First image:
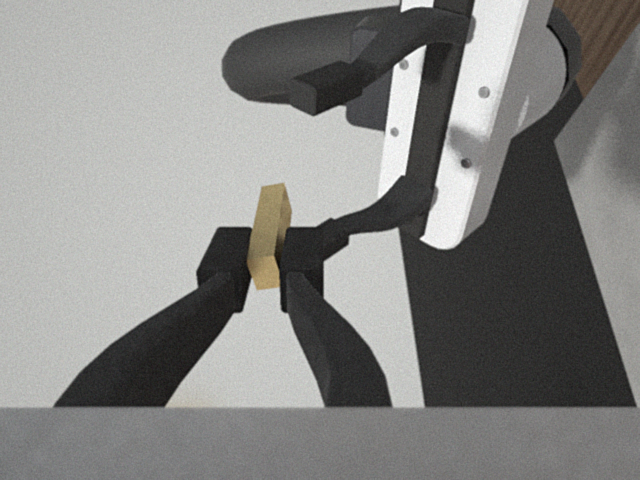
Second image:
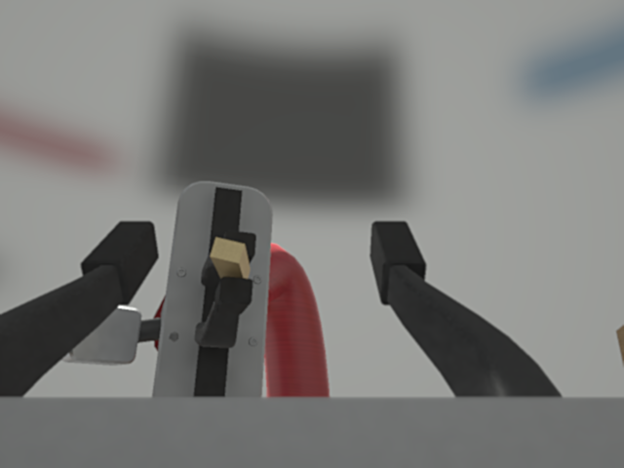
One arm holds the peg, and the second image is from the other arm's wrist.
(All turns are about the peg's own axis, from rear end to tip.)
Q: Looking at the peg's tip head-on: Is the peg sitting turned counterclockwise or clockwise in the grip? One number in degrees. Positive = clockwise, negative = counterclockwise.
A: 11
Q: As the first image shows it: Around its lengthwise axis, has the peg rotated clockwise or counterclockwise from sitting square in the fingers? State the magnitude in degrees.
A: counterclockwise, 11°
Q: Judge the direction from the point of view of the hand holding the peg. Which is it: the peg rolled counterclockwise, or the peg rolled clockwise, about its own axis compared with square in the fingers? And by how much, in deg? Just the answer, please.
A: counterclockwise, 11°
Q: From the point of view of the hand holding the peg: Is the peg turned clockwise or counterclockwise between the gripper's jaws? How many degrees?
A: counterclockwise, 11°
